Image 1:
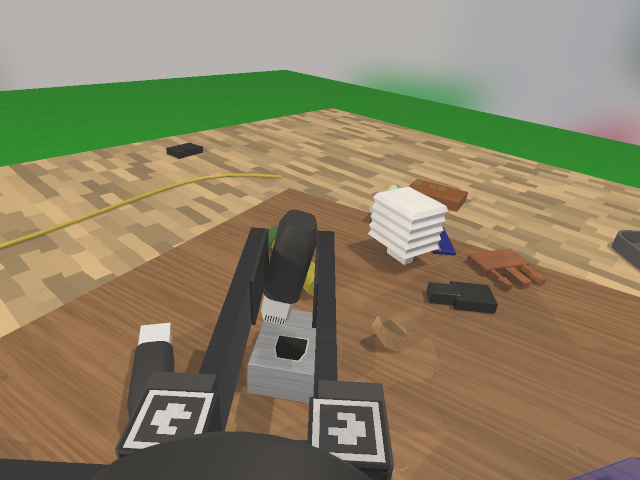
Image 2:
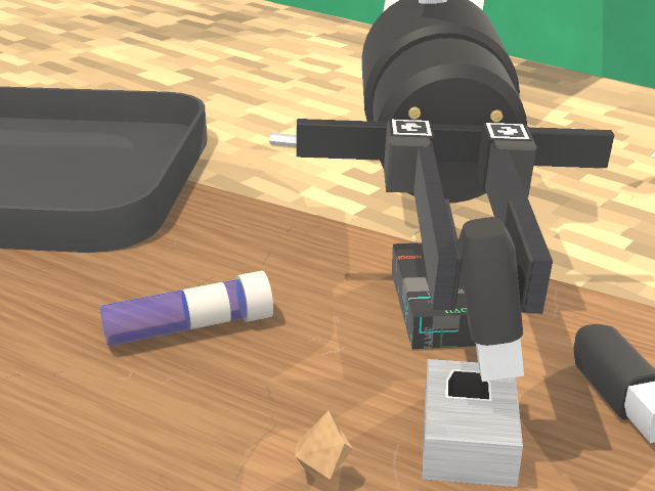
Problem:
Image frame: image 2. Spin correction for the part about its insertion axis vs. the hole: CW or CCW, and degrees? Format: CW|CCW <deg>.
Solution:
CW 6
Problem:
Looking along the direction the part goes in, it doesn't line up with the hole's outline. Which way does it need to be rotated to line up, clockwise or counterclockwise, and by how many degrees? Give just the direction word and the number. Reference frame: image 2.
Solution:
clockwise 6
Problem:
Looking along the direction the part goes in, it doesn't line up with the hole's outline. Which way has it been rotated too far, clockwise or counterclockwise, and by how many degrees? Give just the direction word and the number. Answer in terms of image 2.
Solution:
counterclockwise 6
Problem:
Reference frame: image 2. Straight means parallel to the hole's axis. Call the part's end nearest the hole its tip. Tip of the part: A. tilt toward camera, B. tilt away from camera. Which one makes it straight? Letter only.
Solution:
B
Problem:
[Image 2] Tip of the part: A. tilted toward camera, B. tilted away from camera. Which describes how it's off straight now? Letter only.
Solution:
A
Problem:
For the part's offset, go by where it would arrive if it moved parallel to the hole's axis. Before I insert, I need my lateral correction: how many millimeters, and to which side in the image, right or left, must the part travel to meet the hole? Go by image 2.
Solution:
10 mm, left
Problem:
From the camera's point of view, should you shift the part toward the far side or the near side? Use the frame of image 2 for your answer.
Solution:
The far side
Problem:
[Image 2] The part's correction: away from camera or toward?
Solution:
Away from the camera.
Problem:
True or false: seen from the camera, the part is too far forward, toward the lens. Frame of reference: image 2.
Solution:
True
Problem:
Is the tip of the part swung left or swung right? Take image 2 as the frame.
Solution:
It's swung right.
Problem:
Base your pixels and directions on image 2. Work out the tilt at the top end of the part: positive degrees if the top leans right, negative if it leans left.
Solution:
-11°
